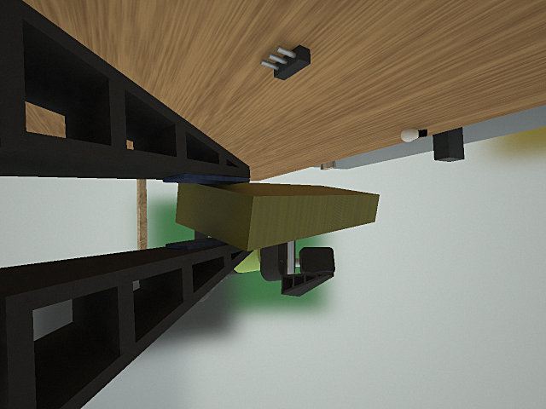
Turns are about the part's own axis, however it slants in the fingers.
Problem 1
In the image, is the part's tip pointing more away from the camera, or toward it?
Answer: Away
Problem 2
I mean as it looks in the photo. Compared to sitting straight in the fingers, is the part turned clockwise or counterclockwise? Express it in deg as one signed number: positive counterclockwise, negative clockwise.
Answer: -13
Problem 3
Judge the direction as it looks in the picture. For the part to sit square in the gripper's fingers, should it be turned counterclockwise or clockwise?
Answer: Counterclockwise
